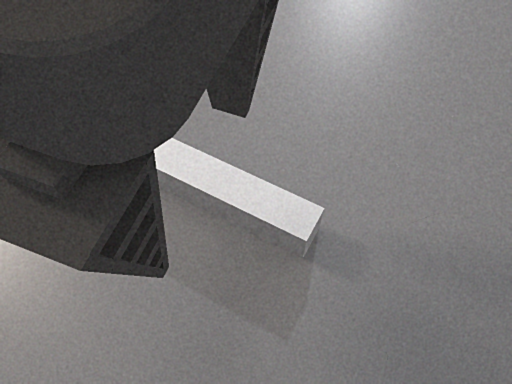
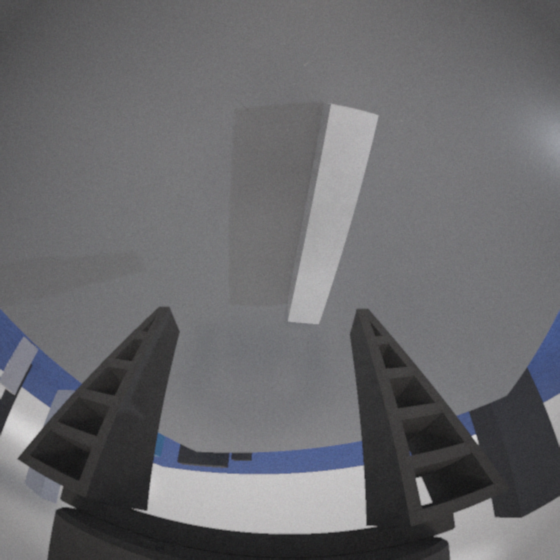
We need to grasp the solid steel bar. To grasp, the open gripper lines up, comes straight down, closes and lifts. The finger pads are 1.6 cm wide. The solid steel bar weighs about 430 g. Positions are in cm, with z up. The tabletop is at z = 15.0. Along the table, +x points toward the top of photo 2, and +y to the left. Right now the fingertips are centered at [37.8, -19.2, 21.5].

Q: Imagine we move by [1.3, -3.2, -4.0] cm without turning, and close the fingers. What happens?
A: The fingers miss it, and close on air.

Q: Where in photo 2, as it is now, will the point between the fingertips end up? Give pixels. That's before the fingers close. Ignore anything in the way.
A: [331, 242]
